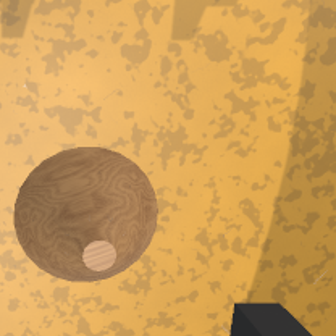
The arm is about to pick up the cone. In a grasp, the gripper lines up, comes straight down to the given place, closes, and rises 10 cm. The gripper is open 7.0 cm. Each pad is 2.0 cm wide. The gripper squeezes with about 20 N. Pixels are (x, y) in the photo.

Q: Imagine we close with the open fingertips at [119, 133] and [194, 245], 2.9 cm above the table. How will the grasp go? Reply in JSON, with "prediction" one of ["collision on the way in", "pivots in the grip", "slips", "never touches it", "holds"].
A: {"prediction": "never touches it"}
